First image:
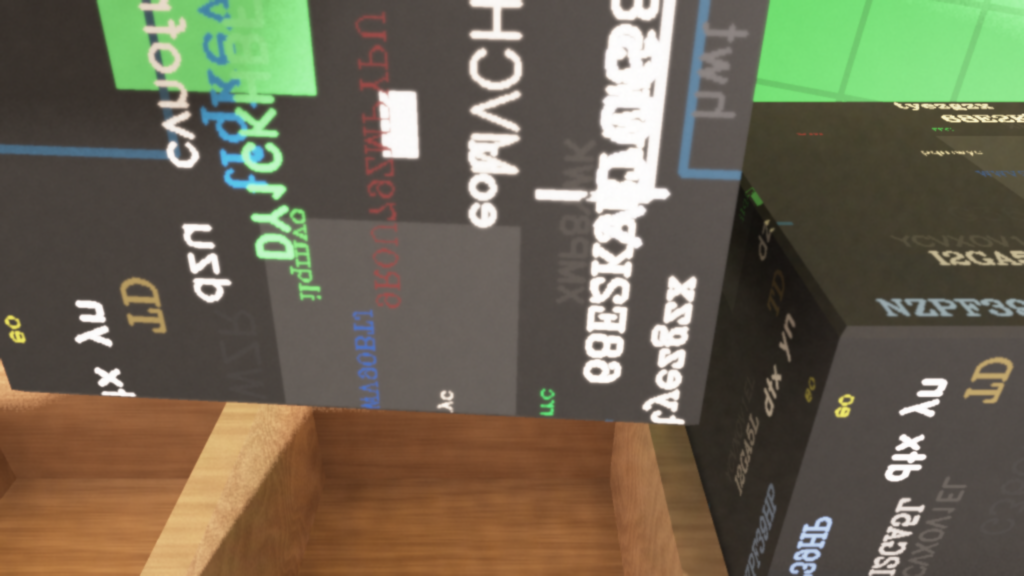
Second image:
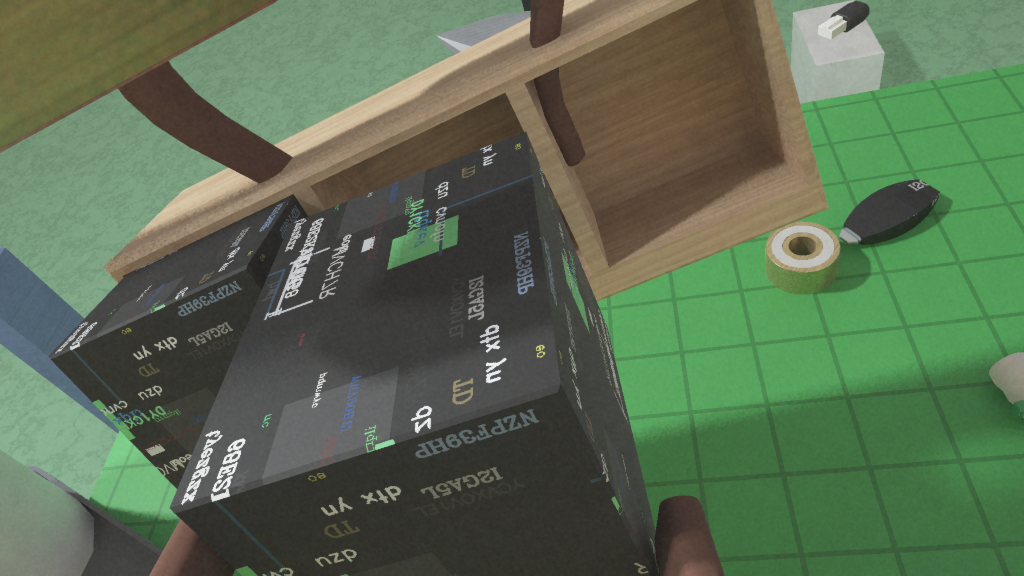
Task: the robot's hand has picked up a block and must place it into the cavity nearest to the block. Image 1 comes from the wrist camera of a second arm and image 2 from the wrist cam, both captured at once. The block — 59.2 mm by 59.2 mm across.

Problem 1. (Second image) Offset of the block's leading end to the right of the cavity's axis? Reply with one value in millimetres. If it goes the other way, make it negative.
2
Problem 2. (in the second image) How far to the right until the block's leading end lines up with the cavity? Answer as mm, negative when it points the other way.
-2
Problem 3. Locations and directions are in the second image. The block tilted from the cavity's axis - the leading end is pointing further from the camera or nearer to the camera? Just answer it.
Nearer
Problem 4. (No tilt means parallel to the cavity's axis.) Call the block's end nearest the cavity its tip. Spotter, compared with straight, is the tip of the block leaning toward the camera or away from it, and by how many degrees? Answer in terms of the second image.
Toward the camera, 5.5°
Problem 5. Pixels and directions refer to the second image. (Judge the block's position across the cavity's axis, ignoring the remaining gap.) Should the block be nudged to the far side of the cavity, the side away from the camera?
Yes
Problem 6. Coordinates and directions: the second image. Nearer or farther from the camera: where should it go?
farther
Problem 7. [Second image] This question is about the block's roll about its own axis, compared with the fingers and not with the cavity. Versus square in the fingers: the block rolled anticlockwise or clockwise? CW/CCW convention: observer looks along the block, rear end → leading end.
Anticlockwise
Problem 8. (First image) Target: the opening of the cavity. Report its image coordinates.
[448, 444]
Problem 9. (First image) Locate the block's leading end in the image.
[411, 267]
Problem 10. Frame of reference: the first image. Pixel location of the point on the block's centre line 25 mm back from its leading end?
[401, 55]
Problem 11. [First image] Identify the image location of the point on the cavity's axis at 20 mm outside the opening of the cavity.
[440, 333]
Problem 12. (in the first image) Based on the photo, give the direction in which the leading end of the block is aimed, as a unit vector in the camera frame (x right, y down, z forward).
[-0.02, 0.89, 0.45]
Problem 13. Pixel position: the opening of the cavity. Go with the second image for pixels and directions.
[456, 232]
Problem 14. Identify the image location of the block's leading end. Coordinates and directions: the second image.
[458, 276]
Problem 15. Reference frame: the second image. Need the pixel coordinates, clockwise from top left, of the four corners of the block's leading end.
[294, 223], [524, 133], [603, 323], [406, 389]
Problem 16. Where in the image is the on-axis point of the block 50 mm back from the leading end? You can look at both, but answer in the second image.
[452, 423]
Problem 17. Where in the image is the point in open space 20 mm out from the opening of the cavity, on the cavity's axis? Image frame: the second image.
[452, 264]
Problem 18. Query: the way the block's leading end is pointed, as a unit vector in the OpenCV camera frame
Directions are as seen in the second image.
[-0.04, -0.58, 0.82]
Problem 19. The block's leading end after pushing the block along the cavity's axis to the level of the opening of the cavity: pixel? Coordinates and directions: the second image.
[463, 225]
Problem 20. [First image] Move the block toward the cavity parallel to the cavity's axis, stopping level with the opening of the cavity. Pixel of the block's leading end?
[427, 448]
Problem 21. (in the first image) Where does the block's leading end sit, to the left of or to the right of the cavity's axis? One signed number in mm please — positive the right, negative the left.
-3
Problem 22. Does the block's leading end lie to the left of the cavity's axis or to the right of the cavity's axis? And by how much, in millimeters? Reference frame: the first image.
Left, 3 mm
